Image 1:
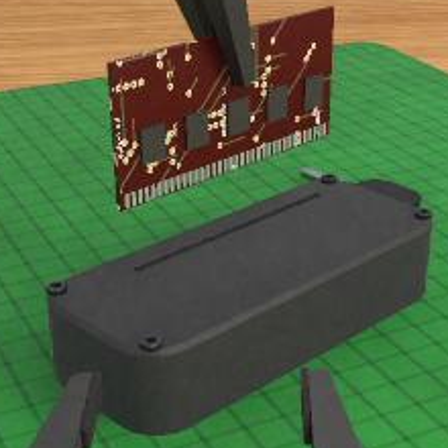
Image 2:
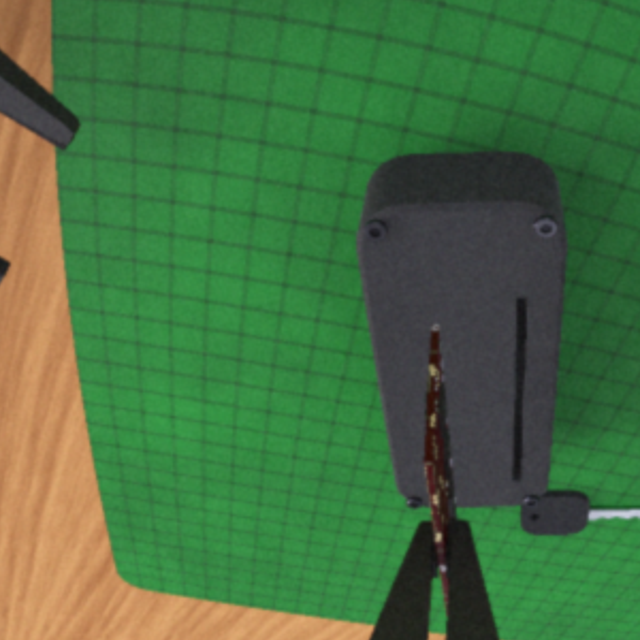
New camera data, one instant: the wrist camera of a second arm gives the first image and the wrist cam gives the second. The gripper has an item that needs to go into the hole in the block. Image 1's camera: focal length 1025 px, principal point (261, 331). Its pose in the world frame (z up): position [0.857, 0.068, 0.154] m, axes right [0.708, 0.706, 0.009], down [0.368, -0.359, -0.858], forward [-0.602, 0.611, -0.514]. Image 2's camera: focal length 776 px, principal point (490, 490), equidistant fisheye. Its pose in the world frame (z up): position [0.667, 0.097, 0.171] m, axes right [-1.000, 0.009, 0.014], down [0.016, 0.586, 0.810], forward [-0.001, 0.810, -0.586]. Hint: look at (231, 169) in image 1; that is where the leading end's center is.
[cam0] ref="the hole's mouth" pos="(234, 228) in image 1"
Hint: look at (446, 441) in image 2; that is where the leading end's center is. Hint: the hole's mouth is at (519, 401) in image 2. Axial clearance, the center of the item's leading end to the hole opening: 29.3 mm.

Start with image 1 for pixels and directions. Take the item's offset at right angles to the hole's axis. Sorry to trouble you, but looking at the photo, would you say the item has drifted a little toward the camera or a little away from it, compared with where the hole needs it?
toward

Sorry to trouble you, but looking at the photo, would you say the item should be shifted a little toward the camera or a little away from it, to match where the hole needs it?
away
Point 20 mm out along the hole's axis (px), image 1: (233, 165)
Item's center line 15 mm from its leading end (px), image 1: (231, 113)
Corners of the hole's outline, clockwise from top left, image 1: (132, 267), (315, 193), (321, 195), (139, 271)
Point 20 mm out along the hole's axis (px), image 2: (522, 457)
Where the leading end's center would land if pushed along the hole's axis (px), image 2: (448, 355)
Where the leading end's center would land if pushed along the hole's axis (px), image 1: (232, 270)

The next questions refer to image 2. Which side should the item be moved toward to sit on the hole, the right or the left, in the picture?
right

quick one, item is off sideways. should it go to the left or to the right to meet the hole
to the right
